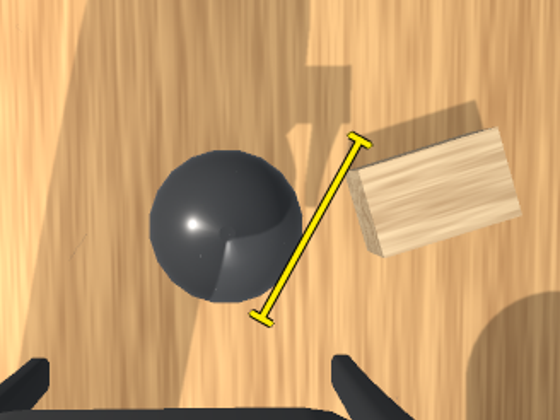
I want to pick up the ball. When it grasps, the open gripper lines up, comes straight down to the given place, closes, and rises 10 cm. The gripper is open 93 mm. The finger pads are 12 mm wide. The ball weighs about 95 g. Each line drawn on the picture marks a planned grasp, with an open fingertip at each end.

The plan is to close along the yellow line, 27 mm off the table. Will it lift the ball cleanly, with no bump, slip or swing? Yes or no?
No
